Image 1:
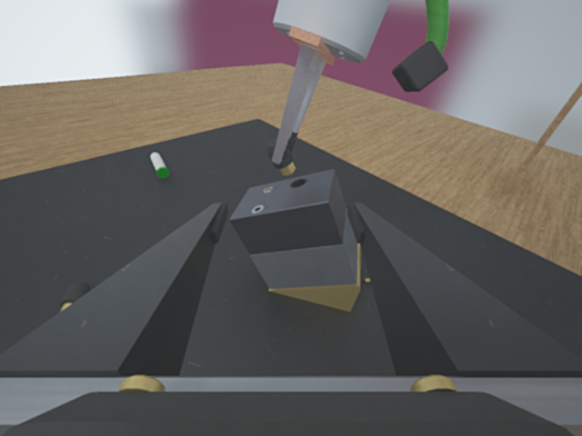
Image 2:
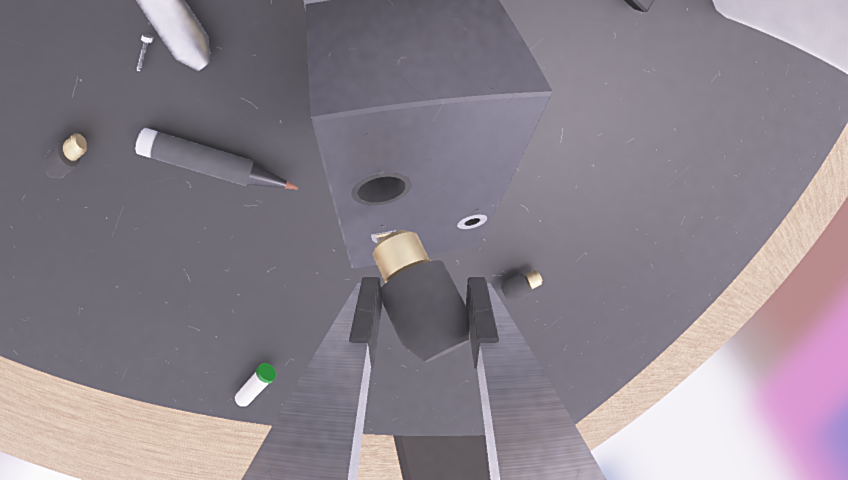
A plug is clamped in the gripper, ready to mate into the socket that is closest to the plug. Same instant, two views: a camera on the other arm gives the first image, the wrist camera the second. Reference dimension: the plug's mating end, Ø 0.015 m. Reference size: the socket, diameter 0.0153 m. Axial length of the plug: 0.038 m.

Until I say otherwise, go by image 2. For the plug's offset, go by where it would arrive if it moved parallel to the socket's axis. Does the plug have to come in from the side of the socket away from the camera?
Yes

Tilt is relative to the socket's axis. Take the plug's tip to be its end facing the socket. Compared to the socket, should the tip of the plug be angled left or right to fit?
Right.

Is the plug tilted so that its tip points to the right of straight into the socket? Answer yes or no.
no
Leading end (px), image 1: [289, 171]
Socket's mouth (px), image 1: [298, 183]
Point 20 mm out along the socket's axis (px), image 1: [291, 166]
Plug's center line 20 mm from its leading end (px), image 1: [281, 156]
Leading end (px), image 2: [392, 239]
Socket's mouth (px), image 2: [381, 190]
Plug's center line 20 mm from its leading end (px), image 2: [420, 297]
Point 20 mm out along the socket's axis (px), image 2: [393, 248]
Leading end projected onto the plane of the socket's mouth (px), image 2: [383, 197]
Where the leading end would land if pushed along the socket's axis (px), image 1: [294, 184]
